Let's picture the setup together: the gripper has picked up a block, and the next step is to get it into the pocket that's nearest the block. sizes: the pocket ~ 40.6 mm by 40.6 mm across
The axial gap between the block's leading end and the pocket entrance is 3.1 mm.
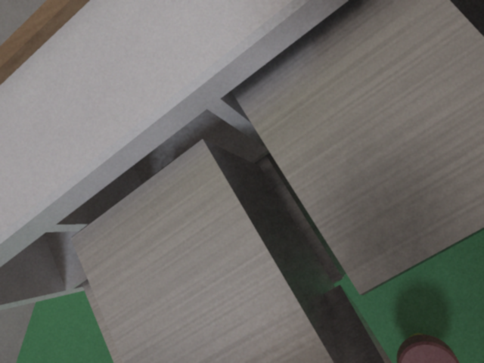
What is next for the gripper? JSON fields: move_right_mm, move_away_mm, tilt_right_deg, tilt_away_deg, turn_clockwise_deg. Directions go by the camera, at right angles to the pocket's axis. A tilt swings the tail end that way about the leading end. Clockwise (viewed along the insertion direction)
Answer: {"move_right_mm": 1.8, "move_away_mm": -0.9, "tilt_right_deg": 0, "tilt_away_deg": 0, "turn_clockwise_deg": 0}
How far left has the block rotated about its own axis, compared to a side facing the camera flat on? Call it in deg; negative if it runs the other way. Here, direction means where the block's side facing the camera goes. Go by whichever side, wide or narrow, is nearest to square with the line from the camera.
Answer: +24
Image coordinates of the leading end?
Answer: (177, 196)
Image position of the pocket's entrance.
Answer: (178, 181)
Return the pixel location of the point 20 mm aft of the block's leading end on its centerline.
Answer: (216, 267)
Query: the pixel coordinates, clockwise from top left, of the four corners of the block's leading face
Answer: (69, 237), (201, 137), (259, 165), (163, 232)
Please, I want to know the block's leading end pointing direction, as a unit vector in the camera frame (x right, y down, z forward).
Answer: [-0.49, -0.82, 0.28]
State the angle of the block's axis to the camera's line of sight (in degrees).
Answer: 71
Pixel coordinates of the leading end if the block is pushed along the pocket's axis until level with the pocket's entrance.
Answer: (172, 185)
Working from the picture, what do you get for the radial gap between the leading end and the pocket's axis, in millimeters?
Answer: 2.1
